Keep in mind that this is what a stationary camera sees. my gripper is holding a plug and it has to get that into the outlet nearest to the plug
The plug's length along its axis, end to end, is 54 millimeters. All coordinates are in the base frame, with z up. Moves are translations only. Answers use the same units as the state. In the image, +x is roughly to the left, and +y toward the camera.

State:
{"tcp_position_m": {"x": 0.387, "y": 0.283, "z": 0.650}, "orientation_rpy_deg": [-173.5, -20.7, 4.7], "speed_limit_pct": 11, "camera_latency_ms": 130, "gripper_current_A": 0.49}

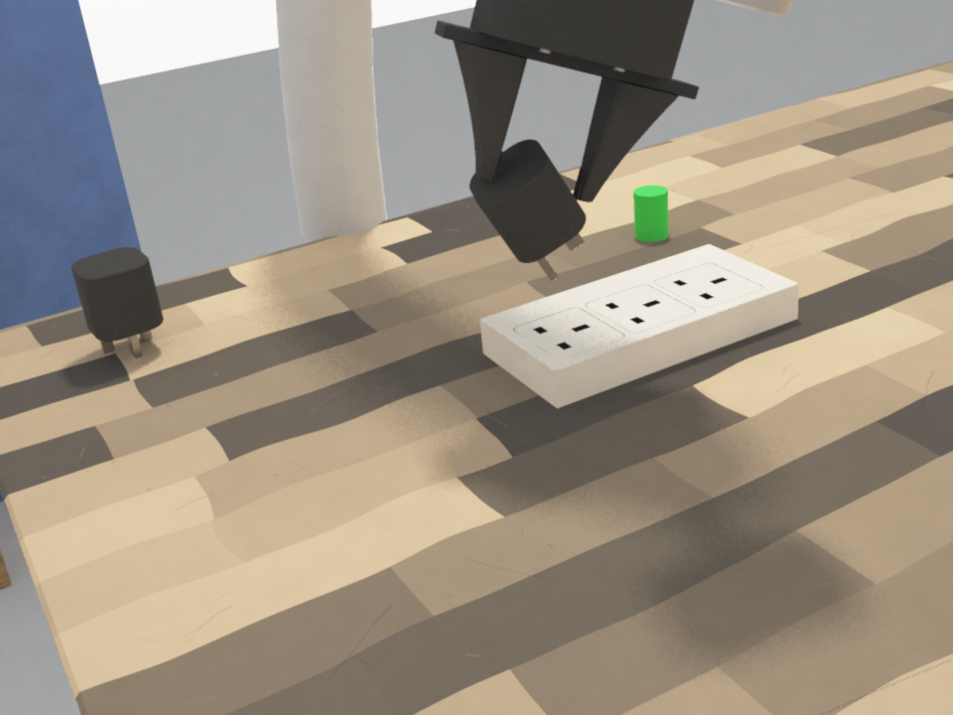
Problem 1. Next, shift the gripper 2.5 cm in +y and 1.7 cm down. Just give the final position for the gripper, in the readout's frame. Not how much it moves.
{"x": 0.387, "y": 0.308, "z": 0.633}
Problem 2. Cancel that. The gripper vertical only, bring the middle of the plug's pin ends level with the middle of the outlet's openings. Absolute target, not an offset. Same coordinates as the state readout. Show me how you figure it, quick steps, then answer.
Now at {"x": 0.387, "y": 0.283, "z": 0.650}
Move by {"x": 0.000, "y": 0.000, "z": -0.042}
x: 0.387 + 0.000 = 0.387
y: 0.283 + 0.000 = 0.283
z: 0.650 - 0.042 = 0.608
So: {"x": 0.387, "y": 0.283, "z": 0.608}
